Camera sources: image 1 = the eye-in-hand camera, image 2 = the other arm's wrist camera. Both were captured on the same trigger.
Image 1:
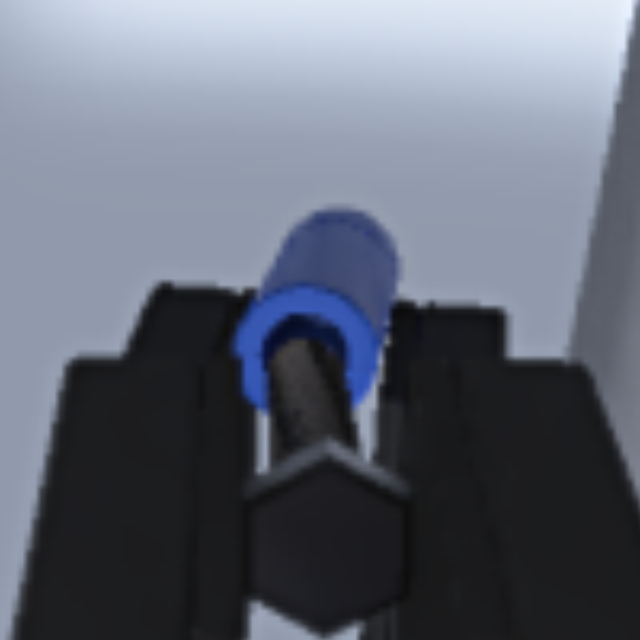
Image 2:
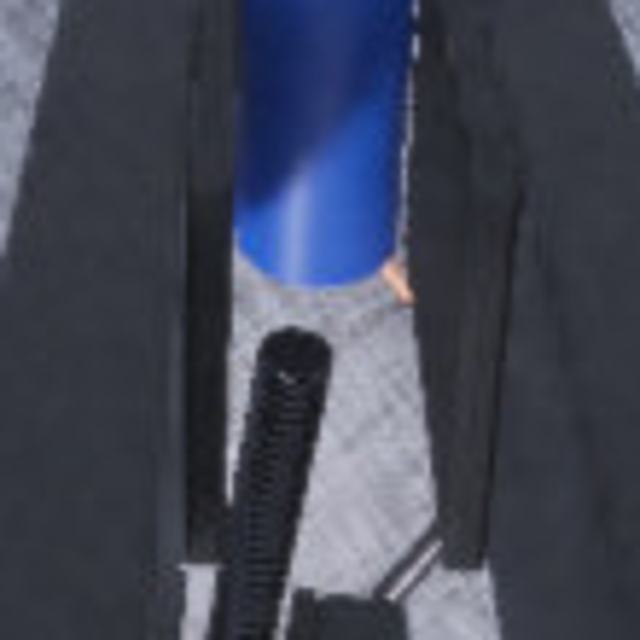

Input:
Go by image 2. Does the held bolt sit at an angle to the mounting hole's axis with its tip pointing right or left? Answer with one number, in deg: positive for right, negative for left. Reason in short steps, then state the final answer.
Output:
Tip at (297, 350)
30 mm back along its center line: (244, 615)
If it were straight, that would be at (285, 622)
The difference has a component of 41.0 px left
At about 12.08 px/mm, that's 41.0 / 12.08 = 3.4 mm
Its tail end leans asin(3.4 / 30) = 7° that way, so its tip points right
Final answer: 7
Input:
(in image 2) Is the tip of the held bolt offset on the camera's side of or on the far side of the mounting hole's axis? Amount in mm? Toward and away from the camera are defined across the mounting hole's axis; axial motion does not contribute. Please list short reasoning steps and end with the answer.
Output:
Image 2: tip at (297, 350), mounting hole at (316, 239)
Image 1: tip at (305, 376), mounting hole at (305, 356)
Let g be the gap along the axis, d the offset away from image 2's camera, and s the offset to the right in image 2
s ≈ -1.0 mm
In image 2 it looks 8.3 mm out along the axis: 0.78 g - 0.62 d = 8.3
In image 1 it looks 1.3 mm out along the axis: 0.24 g - 0.92 d + 0.32 s = 1.3
Solving: g = 11.7 mm, d = 1.3 mm
Final answer: 1.3 mm to the far side
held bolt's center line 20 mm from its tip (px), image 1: (314, 444)
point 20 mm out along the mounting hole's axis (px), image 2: (305, 445)
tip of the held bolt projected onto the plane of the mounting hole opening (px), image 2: (302, 227)
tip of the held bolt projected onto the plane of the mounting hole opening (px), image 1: (318, 341)
